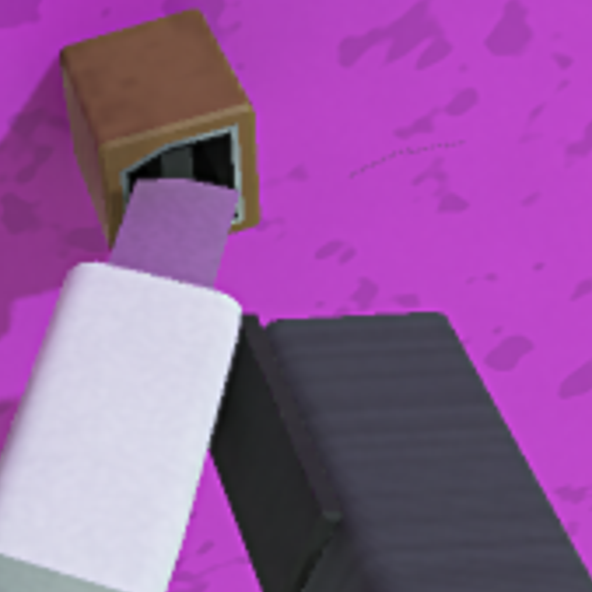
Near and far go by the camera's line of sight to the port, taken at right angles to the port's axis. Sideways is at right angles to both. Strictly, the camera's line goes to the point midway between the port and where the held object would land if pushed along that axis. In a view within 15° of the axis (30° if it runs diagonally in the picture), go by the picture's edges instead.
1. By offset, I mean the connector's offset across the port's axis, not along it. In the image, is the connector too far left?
Yes

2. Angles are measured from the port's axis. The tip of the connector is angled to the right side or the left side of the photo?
It is angled to the right side.

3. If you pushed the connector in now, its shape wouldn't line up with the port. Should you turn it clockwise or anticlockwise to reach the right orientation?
Turn it anticlockwise.
